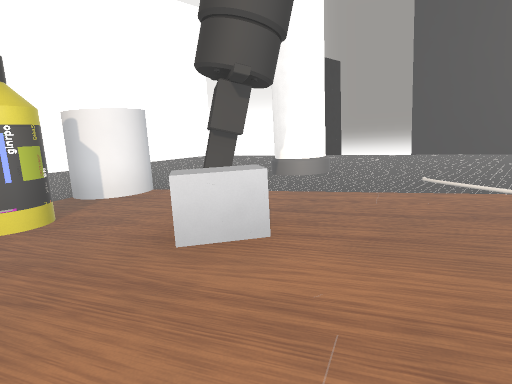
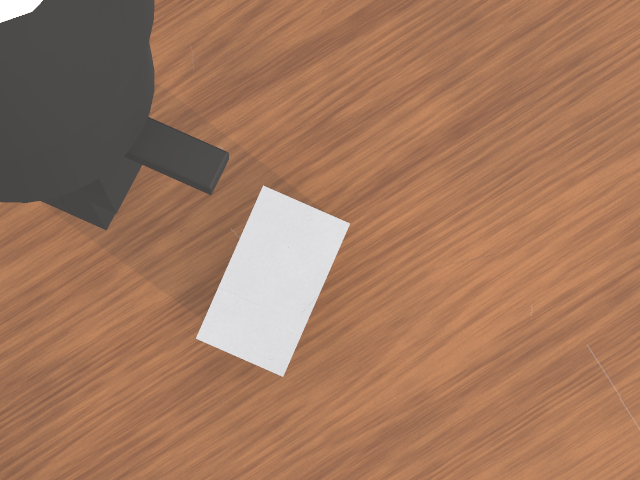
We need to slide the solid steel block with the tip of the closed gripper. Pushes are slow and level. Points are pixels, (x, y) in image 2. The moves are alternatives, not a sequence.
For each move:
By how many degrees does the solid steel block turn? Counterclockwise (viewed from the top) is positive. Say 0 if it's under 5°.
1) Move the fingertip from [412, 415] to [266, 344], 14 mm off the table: -31
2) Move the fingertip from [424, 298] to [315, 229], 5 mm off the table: 44
